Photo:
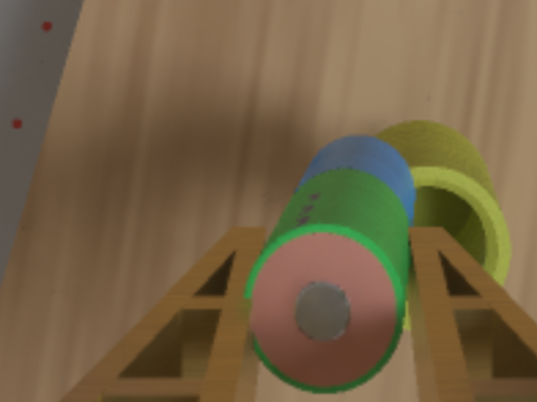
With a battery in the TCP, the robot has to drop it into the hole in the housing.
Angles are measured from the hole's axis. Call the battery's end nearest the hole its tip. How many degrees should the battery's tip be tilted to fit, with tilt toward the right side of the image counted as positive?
-2.9°
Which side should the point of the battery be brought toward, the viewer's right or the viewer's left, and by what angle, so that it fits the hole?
The viewer's left, 2.9°
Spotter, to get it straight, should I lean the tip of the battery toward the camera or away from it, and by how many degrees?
Toward the camera, 6.1°
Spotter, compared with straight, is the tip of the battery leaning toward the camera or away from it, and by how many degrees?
Away from the camera, 6.1°
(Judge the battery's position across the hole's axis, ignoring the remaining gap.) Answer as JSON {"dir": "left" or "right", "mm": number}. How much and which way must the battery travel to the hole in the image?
{"dir": "right", "mm": 10.8}
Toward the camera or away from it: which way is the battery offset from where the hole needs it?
Toward
